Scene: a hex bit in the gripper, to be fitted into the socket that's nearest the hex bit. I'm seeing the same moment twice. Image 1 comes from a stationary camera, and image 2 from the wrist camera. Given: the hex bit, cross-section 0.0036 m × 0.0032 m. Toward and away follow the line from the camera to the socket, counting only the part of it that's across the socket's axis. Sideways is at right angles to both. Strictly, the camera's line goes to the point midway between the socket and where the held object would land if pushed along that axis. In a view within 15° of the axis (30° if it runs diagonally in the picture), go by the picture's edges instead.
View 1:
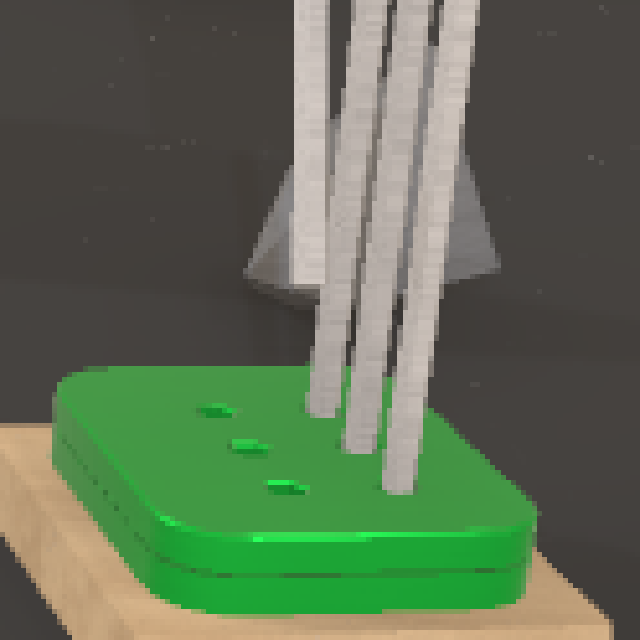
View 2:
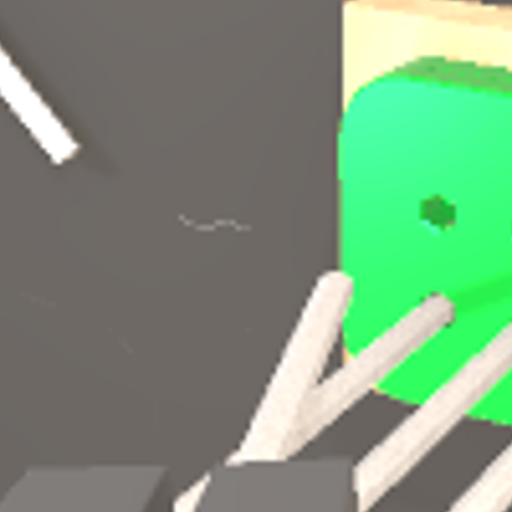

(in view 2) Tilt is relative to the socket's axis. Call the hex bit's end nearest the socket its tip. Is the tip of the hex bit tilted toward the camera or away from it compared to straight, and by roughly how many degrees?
Away from the camera, 15°

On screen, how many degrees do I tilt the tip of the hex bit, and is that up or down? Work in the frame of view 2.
14°, down
